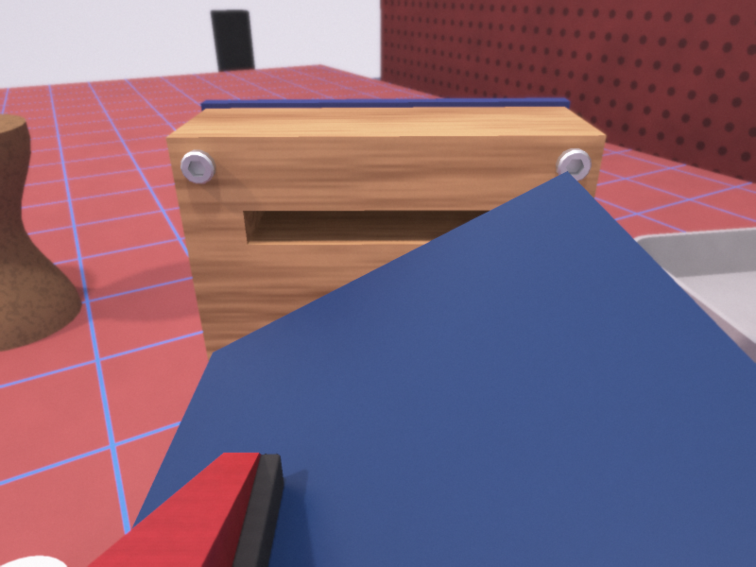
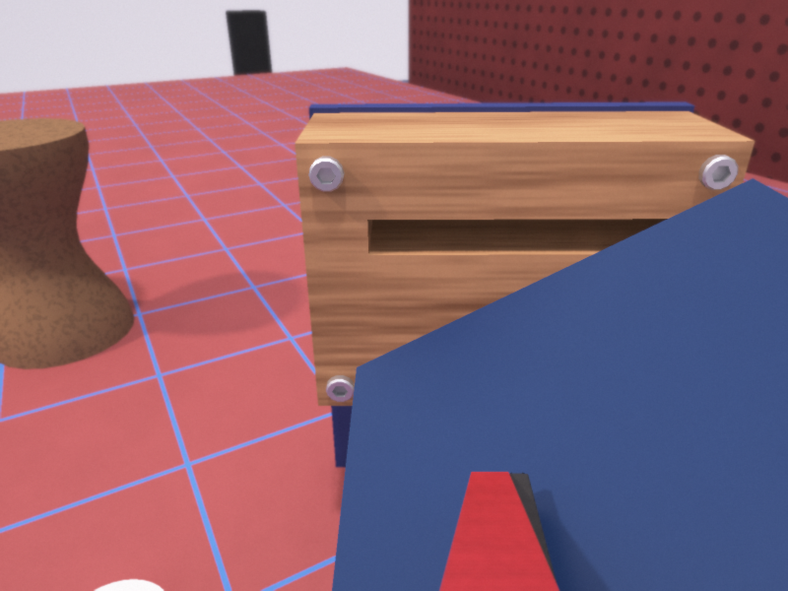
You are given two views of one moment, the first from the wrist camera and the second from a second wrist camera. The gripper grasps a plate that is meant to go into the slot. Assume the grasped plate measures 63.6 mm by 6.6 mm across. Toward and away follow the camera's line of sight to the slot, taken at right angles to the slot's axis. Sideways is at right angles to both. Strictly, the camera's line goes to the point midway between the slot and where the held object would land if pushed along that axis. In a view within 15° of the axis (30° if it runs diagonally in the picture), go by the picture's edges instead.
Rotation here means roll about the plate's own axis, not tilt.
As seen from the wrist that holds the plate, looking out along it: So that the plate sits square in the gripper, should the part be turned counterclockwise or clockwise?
Clockwise
